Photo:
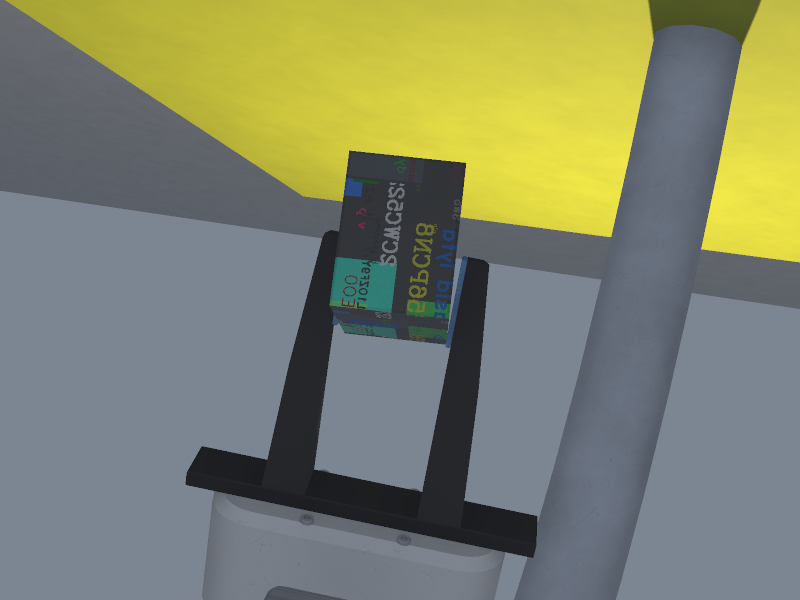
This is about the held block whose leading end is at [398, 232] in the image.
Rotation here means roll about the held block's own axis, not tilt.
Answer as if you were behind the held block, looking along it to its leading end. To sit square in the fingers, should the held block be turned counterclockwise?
yes
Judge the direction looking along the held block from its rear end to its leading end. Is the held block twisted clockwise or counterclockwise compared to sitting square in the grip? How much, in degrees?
clockwise, 5°
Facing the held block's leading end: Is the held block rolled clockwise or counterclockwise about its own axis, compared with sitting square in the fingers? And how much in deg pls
counterclockwise, 5°
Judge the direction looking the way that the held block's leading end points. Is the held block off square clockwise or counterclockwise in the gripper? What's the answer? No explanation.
clockwise
